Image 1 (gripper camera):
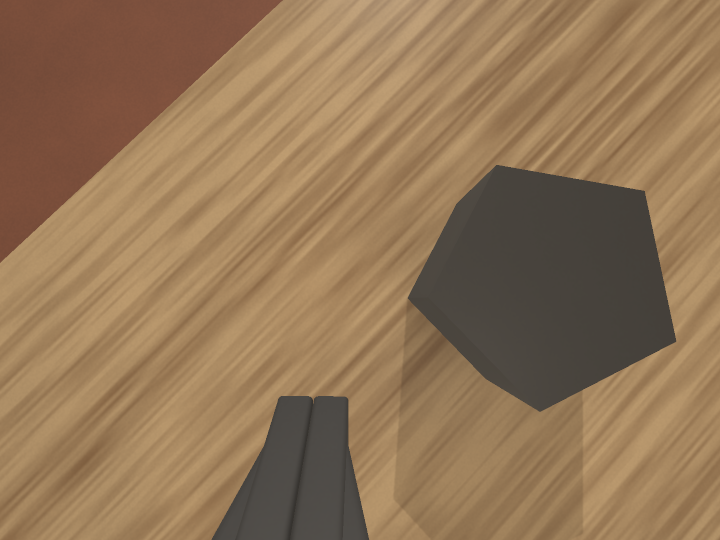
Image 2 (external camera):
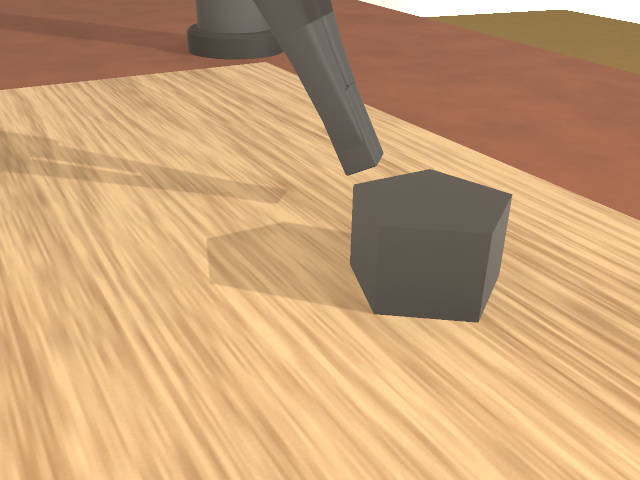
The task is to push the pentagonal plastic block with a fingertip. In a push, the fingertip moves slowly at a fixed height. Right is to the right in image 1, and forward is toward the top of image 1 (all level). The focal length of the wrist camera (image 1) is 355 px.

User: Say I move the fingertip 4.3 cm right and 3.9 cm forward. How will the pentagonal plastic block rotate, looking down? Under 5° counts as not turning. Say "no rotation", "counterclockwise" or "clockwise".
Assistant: clockwise
